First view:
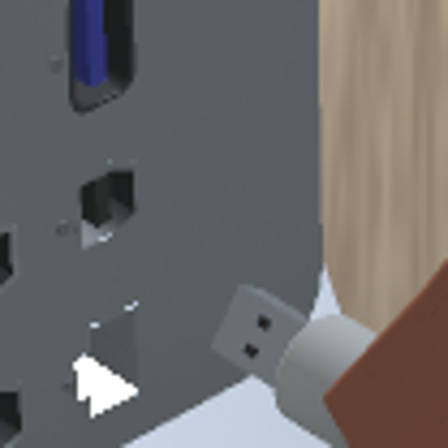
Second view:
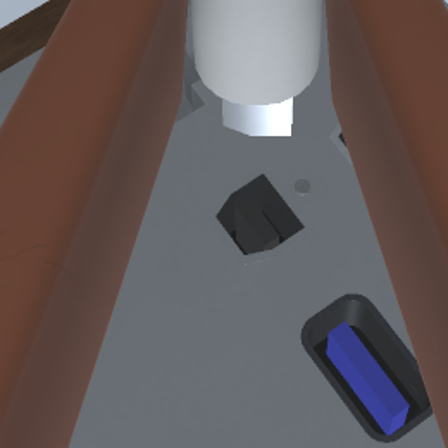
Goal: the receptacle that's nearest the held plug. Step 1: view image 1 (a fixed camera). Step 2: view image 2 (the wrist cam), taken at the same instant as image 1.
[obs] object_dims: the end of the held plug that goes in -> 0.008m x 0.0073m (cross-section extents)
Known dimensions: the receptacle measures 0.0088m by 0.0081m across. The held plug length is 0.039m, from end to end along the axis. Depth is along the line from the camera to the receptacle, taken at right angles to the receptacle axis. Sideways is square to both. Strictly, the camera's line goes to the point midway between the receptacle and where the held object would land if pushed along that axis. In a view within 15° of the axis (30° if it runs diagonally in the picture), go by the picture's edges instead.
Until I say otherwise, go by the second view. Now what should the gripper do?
Roll the held plug 35 degrees counterclockwise, as seen from its back end. Shift the held plug 3 mm closer to the camera. Then guide it straight in.
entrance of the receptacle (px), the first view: [107, 204]
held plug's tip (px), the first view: [243, 319]
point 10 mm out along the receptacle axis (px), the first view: [164, 240]
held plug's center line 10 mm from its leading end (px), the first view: [303, 357]
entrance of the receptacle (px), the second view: [257, 217]
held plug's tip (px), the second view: [257, 103]
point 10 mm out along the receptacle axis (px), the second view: [256, 184]
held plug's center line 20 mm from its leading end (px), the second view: [256, 11]
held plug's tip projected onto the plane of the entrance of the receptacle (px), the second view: [257, 196]
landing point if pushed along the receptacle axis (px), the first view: [97, 226]
